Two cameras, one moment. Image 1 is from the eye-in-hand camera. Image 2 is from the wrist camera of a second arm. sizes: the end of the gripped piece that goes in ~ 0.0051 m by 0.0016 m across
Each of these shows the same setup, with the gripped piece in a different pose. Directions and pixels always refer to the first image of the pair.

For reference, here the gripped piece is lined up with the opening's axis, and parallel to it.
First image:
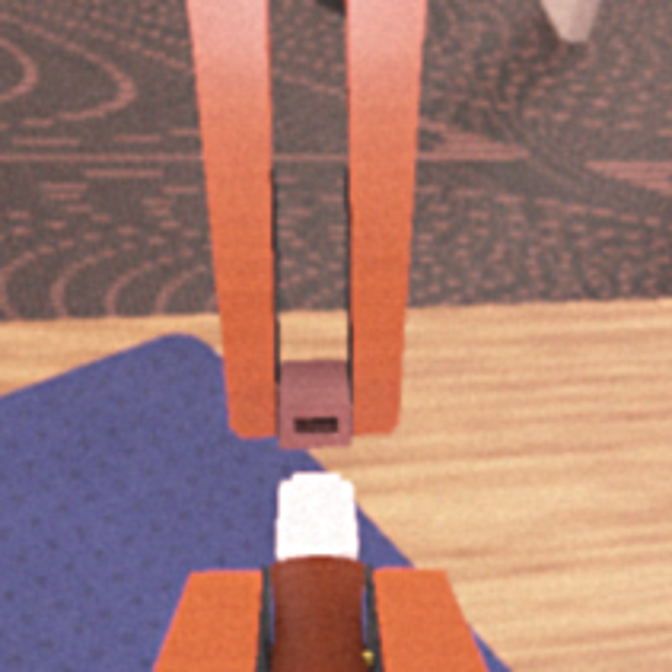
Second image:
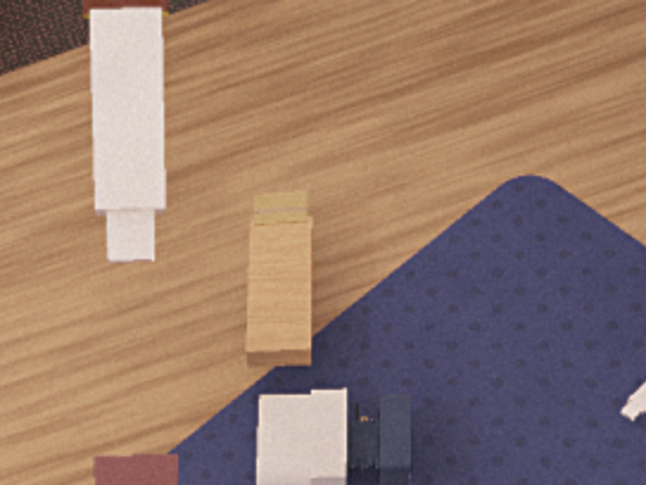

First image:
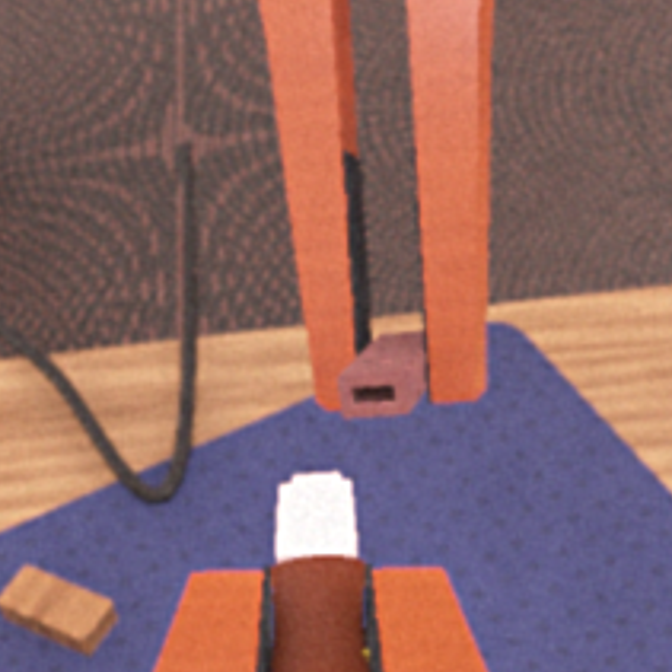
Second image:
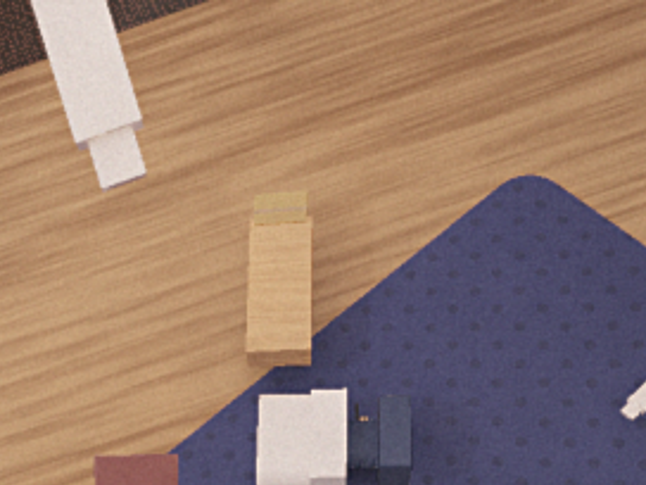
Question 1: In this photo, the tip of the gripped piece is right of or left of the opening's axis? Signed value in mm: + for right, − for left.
0.8
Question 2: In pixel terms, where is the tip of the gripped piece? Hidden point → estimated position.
(315, 481)
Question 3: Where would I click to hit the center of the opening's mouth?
(373, 395)
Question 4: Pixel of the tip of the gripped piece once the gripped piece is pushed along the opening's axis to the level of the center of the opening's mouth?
(378, 405)
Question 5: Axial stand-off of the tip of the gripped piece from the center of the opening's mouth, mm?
29.8 mm
